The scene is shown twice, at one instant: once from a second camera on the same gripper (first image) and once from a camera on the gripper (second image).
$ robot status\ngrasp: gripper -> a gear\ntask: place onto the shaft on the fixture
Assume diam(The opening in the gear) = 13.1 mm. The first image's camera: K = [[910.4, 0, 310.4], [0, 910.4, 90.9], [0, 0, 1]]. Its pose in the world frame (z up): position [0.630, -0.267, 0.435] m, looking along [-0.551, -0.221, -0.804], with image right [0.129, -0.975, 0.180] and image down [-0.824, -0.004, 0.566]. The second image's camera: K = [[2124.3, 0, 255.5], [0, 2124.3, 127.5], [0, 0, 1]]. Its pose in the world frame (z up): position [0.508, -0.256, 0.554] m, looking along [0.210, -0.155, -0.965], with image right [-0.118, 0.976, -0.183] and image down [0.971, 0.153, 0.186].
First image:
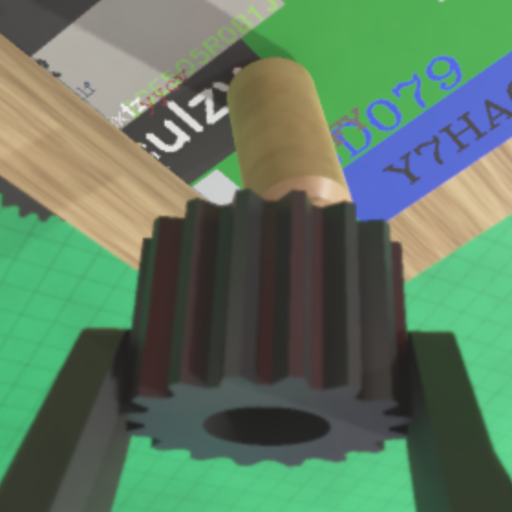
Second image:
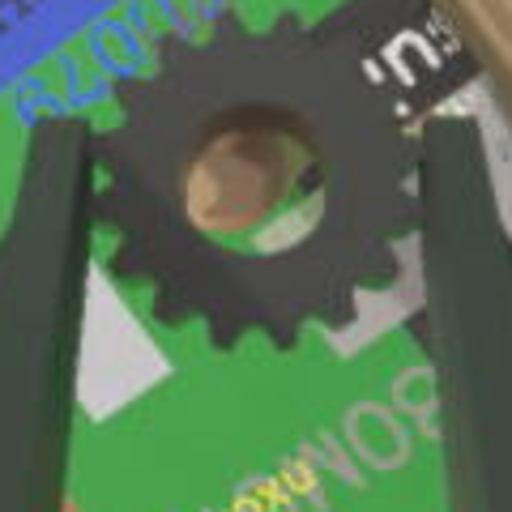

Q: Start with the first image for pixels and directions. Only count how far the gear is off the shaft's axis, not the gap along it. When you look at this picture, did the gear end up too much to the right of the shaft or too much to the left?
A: left
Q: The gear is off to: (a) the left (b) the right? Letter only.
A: a
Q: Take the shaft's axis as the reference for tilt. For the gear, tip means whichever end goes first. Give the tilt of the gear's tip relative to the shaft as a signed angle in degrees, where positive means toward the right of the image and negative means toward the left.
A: +13°
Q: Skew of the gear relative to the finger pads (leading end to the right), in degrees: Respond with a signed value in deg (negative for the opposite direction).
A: 0
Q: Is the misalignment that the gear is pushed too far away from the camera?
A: No
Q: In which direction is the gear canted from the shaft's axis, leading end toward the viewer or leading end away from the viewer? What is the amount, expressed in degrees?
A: 16° toward
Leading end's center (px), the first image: (272, 255)
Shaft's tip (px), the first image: (304, 225)
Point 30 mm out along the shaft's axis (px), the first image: (359, 442)
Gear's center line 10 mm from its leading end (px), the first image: (269, 338)
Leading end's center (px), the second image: (256, 197)
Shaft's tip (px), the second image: (219, 171)
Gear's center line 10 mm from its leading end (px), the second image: (256, 187)
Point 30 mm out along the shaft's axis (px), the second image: (148, 245)
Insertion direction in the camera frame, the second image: [0.18, -0.19, 0.97]
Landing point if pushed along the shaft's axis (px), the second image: (266, 185)
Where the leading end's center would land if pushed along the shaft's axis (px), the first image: (266, 222)
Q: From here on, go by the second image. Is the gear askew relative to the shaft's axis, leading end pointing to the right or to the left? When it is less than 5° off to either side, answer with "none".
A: Left
